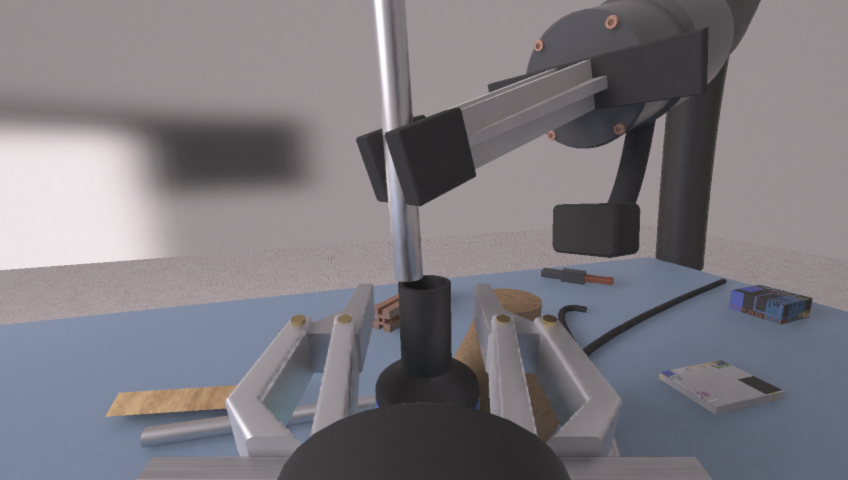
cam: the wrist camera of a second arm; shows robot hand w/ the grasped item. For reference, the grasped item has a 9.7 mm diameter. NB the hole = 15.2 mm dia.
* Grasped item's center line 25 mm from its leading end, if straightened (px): (406, 202)
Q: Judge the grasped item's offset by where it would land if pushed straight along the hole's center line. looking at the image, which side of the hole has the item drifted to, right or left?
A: left
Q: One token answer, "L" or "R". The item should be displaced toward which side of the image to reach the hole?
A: R
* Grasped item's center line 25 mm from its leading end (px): (403, 202)
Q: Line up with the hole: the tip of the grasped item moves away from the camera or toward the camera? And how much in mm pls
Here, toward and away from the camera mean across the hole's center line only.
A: 3.9 mm away
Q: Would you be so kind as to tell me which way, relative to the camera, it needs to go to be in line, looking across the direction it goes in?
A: Away from the camera
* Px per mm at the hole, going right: 2.9
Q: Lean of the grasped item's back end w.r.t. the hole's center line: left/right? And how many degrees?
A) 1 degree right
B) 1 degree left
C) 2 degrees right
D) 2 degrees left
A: D
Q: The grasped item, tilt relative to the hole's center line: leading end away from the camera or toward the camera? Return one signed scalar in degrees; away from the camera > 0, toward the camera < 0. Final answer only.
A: 1
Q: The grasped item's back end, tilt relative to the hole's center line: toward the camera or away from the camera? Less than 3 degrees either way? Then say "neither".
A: neither
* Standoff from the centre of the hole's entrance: 3.5 mm
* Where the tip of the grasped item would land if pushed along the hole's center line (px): (409, 286)
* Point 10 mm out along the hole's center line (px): (423, 254)
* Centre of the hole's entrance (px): (424, 282)
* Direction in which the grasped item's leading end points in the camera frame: [0.06, 0.97, 0.22]
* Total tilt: 2 degrees
